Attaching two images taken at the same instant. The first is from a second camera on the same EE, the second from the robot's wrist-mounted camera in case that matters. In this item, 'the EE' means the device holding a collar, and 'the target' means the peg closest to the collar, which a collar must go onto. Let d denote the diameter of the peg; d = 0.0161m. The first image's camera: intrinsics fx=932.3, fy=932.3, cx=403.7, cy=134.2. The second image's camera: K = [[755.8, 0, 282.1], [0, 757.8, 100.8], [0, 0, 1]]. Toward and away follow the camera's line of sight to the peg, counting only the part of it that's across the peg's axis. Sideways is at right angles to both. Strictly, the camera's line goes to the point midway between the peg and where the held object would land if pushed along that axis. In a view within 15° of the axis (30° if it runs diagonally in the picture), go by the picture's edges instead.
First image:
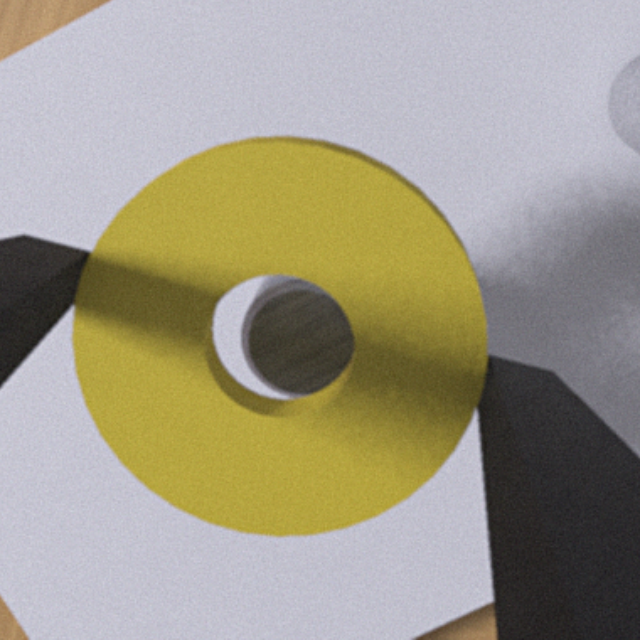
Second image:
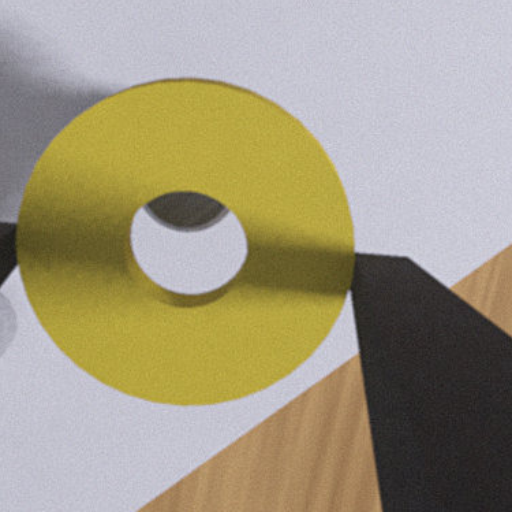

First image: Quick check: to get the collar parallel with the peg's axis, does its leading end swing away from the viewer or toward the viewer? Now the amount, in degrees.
0°

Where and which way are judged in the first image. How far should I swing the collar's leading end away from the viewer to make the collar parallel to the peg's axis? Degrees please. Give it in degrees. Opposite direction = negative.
0

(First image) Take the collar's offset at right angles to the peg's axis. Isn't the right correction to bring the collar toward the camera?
No
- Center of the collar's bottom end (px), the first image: [285, 331]
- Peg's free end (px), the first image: [302, 342]
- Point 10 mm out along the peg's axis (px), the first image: [292, 376]
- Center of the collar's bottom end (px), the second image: [189, 238]
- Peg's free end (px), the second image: [185, 184]
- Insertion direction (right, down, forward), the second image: [0.01, -0.17, 0.99]
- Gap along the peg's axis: 0.0095 m
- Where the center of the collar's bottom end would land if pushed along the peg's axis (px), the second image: [197, 216]
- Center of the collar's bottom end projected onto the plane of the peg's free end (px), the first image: [295, 302]
